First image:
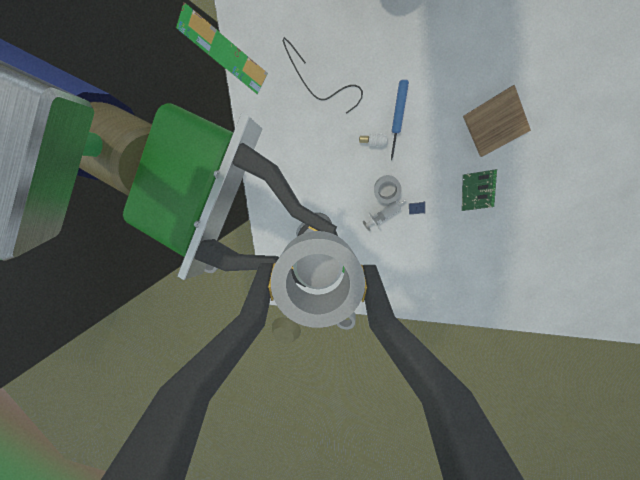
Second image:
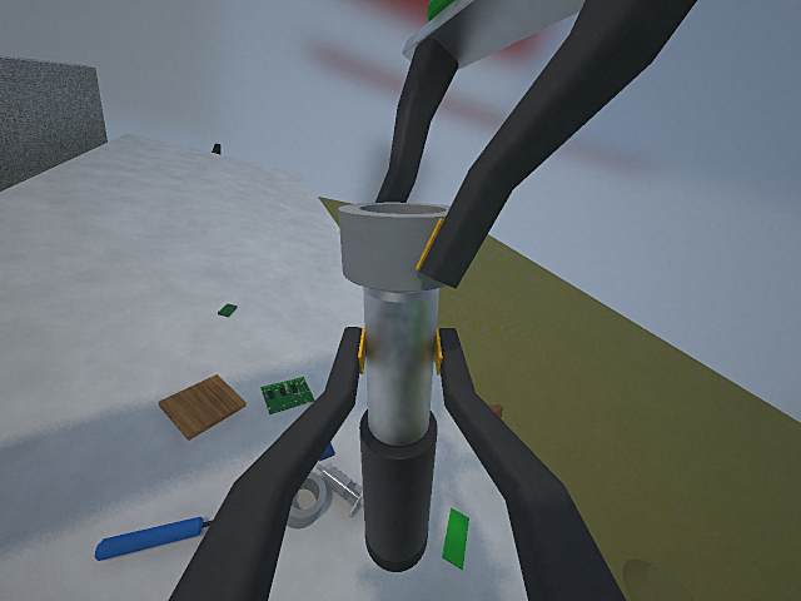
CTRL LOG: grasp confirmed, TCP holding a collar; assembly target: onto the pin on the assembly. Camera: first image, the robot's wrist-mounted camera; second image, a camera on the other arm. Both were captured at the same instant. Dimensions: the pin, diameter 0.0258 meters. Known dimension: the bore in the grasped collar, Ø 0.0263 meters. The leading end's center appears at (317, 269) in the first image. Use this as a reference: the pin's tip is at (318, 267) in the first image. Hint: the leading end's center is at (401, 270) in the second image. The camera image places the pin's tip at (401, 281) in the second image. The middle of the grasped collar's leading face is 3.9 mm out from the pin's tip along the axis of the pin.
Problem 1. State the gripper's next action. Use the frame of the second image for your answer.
It's lined up and straight, so slide it straight on.
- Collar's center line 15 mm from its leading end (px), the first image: (317, 280)
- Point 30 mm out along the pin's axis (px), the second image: (403, 185)
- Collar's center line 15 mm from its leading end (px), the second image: (402, 224)
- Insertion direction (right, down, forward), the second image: [-0.02, 0.91, 0.40]
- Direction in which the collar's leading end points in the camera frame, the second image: [-0.02, 0.91, 0.40]
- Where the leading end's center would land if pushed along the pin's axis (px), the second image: (401, 281)
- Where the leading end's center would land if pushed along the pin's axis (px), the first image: (317, 267)
